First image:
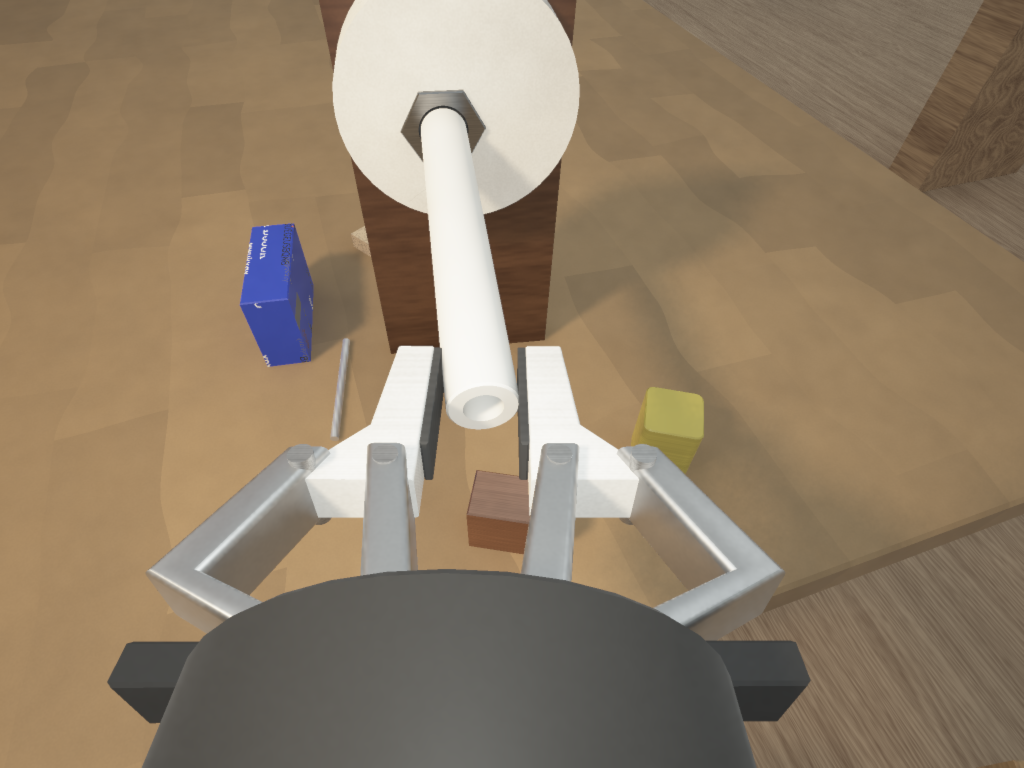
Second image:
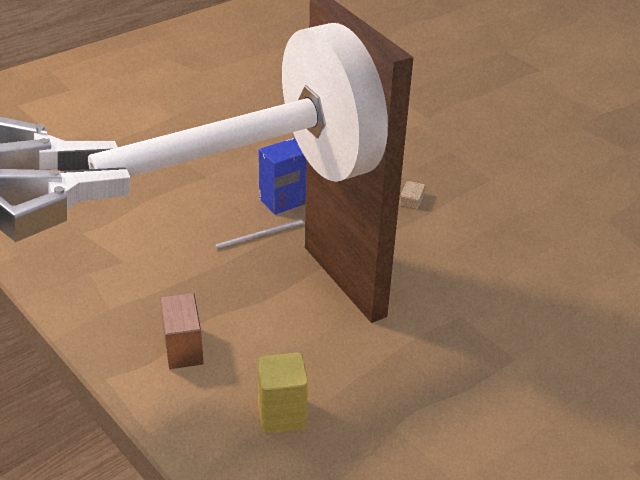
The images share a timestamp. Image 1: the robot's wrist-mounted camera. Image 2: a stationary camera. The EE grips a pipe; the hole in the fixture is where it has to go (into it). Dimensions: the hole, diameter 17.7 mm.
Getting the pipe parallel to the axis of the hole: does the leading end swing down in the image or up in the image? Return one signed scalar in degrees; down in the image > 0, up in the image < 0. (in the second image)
0.0

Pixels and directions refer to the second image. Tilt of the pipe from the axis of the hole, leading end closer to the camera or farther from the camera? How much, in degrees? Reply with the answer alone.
0.0°
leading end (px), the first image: (443, 131)
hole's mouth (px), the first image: (443, 130)
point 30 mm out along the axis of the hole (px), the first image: (449, 175)
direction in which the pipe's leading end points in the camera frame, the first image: [-0.14, -0.76, 0.64]
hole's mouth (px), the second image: (310, 112)
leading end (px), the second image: (310, 112)
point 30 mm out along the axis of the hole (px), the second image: (262, 125)
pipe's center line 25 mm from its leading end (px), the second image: (270, 123)
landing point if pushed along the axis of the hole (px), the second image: (310, 112)
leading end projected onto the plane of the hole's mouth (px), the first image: (443, 131)
